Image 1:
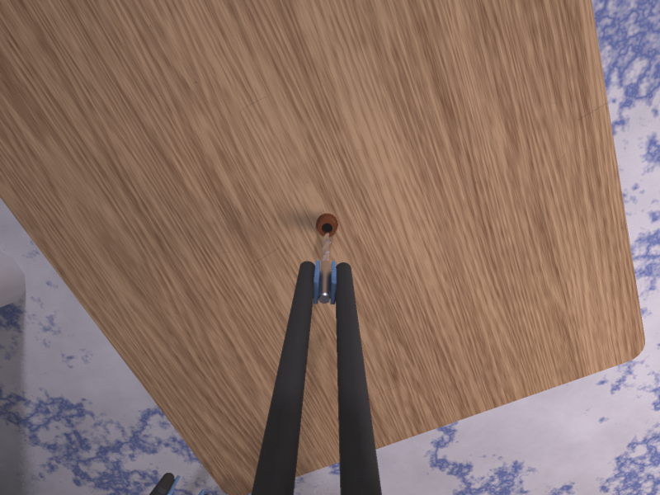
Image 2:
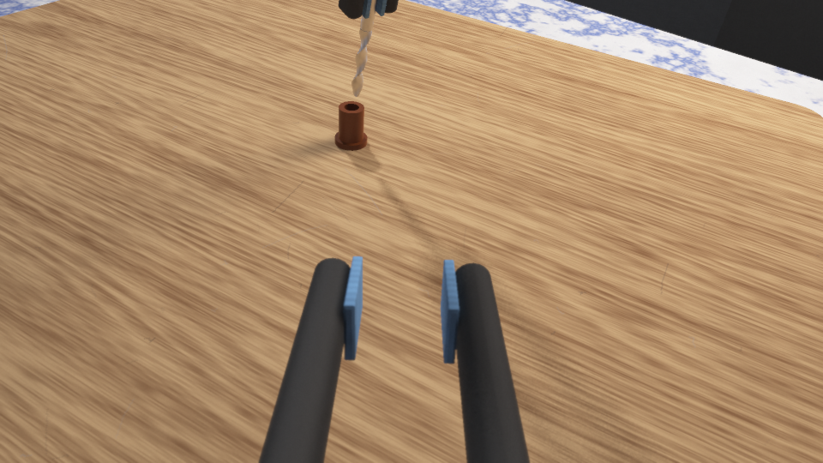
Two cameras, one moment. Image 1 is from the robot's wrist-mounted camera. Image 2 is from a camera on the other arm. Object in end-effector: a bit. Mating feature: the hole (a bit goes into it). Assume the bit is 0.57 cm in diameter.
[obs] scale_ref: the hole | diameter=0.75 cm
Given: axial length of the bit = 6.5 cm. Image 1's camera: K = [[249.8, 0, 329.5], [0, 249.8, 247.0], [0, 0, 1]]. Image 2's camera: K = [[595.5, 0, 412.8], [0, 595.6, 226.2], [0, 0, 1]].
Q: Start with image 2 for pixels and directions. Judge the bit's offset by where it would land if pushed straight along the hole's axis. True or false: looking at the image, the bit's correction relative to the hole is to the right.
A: False
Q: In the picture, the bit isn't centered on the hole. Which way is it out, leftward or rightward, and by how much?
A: Rightward, 2 mm
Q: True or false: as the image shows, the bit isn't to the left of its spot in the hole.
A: True
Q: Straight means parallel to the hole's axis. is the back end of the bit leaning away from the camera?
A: no
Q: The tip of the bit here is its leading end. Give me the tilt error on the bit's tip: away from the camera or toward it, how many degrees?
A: Away from the camera, 11°
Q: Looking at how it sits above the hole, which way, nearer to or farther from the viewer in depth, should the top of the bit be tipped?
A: Away from the viewer
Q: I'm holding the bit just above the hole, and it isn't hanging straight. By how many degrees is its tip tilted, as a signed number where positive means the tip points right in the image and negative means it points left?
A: -7°
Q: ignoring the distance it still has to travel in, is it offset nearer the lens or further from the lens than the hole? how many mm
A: nearer the lens, 3 mm
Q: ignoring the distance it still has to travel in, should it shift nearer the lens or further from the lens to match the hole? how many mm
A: further from the lens, 3 mm
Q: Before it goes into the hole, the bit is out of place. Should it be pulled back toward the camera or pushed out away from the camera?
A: Pushed out
